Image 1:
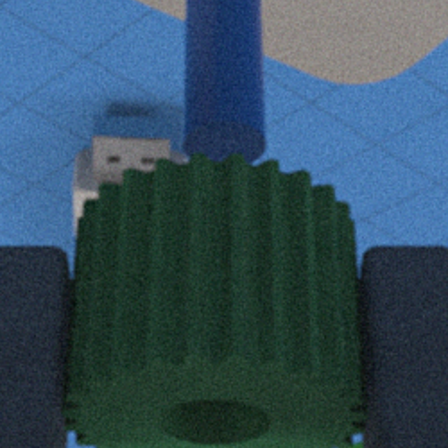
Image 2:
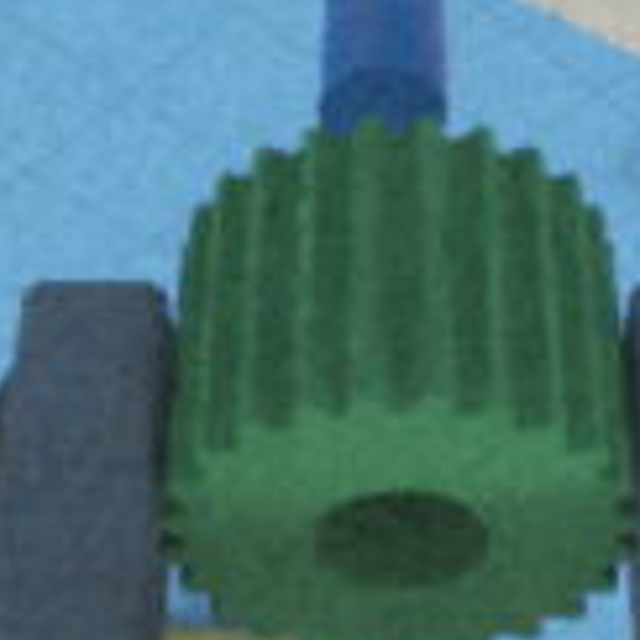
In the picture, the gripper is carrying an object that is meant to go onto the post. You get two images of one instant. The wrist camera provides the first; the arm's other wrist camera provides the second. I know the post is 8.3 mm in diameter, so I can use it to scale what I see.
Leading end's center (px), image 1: [215, 230]
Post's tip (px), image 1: [224, 145]
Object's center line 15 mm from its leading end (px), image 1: [214, 382]
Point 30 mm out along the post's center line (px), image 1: [227, 437]
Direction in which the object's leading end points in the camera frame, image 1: [0.01, -0.78, 0.63]
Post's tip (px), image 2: [383, 112]
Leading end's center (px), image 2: [397, 264]
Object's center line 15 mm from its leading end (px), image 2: [399, 482]
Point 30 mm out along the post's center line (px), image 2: [378, 540]
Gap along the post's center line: 11 mm
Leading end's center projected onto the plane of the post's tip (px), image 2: [397, 129]
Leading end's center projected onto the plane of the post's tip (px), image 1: [215, 136]
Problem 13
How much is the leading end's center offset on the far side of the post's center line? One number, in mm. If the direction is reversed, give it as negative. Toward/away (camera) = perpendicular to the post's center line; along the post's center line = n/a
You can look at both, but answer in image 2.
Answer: 2
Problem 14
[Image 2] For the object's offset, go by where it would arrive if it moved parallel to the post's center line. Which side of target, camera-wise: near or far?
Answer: Far.
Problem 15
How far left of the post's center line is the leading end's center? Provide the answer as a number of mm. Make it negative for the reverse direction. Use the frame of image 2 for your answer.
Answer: -1
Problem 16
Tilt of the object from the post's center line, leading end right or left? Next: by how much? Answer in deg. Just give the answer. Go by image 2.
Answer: Left, 1 deg
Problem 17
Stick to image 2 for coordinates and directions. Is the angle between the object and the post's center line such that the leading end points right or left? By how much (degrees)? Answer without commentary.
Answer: Left, 1 deg
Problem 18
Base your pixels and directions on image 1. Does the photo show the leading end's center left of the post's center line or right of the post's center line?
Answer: Left
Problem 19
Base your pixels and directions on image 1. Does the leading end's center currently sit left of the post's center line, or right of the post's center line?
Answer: Left
